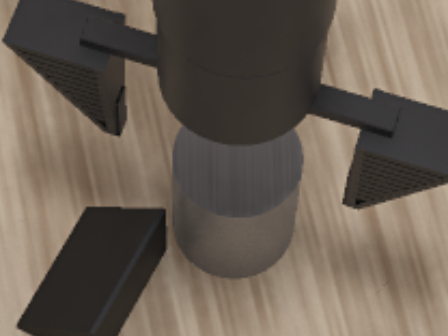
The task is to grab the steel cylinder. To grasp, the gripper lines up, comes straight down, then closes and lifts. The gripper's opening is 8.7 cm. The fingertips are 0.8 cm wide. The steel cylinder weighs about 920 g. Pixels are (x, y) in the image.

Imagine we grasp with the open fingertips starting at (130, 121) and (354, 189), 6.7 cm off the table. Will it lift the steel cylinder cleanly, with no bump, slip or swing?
No.
